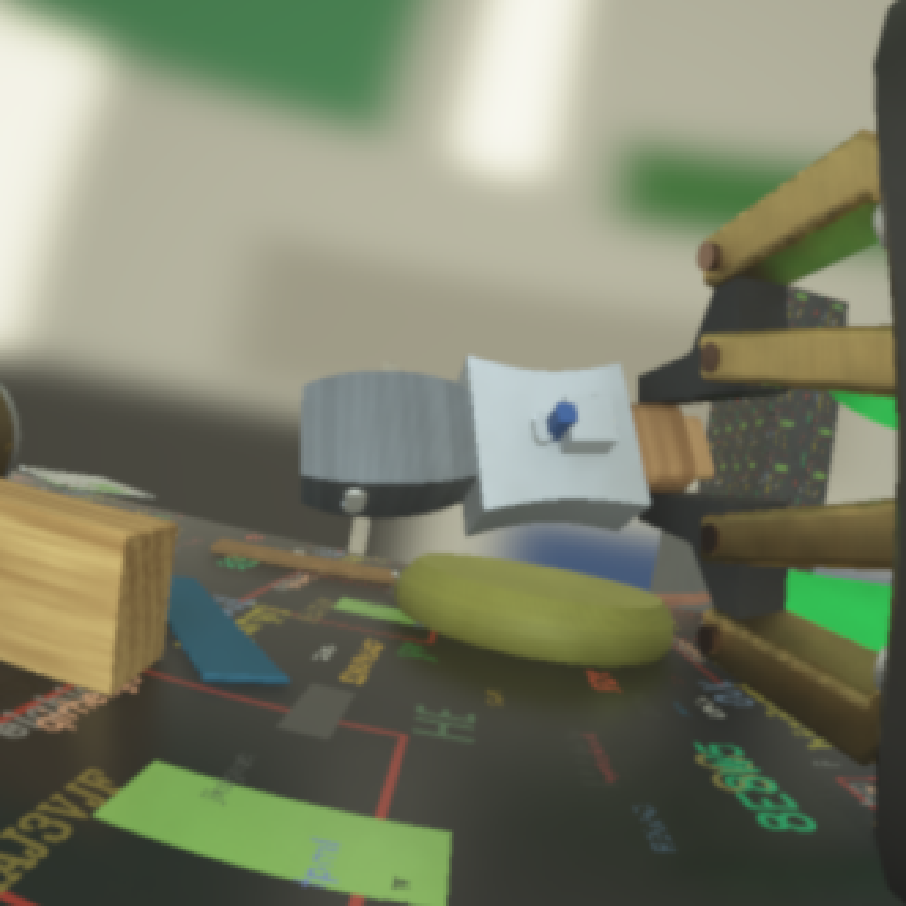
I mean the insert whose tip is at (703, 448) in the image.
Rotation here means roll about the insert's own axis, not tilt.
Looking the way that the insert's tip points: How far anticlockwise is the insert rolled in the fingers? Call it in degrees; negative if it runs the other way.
25
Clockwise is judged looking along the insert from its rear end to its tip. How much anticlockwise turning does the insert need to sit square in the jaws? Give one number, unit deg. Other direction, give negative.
-25
